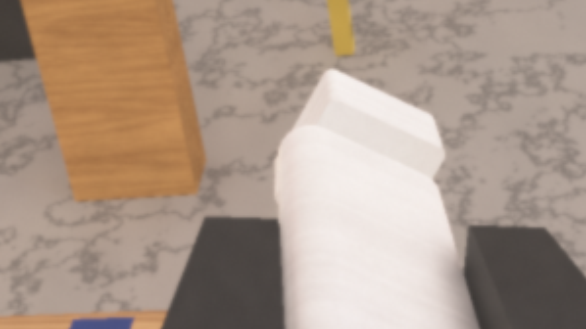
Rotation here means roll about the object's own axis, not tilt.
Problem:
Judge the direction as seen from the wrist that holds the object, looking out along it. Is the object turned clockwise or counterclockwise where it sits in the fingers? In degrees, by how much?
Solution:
24.8° clockwise
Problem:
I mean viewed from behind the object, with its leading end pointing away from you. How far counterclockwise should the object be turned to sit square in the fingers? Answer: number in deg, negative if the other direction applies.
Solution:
24.8
